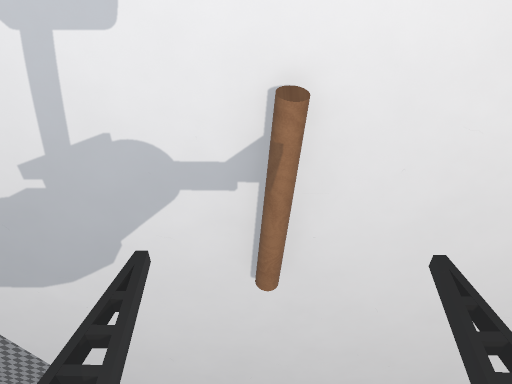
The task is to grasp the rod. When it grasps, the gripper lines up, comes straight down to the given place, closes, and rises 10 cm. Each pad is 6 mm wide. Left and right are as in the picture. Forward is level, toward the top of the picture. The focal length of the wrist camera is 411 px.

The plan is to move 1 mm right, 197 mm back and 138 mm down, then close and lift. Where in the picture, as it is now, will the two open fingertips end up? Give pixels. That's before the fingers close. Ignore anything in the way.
(219, 281) and (323, 282)

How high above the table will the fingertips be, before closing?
12 mm

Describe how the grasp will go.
It's held firmly, and lifts cleanly.
